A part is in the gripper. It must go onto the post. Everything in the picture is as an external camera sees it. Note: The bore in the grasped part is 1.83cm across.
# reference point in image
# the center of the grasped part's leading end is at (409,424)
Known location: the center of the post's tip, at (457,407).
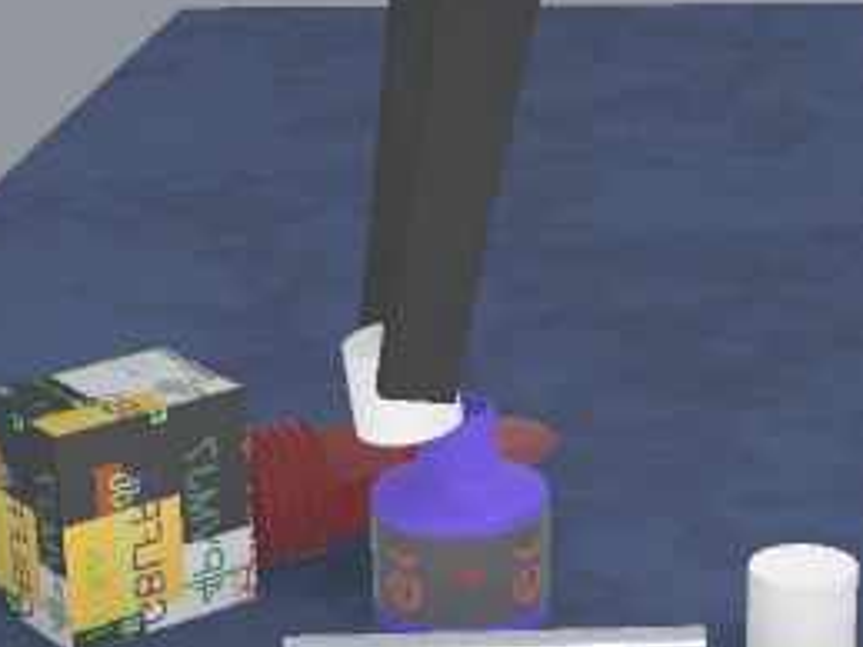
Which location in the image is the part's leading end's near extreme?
(409,444)

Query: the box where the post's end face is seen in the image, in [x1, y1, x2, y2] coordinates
[417, 393, 496, 421]

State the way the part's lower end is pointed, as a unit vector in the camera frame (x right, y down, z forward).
[0.17, 0.89, 0.43]

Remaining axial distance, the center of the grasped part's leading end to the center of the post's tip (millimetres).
2.3 mm

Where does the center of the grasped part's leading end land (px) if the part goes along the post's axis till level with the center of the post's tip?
(409,435)

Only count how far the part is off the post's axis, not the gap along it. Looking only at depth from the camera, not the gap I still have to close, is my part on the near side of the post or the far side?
It's on the near side.

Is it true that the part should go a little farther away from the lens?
Yes

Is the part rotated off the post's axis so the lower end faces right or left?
right

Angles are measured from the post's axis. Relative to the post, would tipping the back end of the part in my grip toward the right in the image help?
Yes

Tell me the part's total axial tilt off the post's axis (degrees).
7
